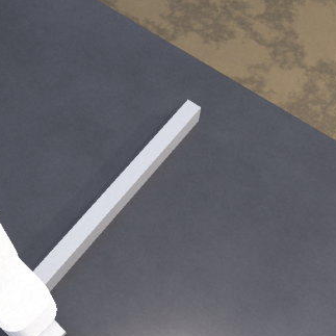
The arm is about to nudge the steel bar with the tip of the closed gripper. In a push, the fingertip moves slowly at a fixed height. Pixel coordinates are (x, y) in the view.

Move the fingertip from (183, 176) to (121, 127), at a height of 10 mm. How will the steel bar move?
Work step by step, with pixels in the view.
In the view, it goes mostly left.
The center of mass is at (122, 190).
The push's line passes above the center of mass.
Pushing left, above the center of mass, turns it counterclockwise.
Answer: It slides, and turns counterclockwise by about 25° (seen from above).
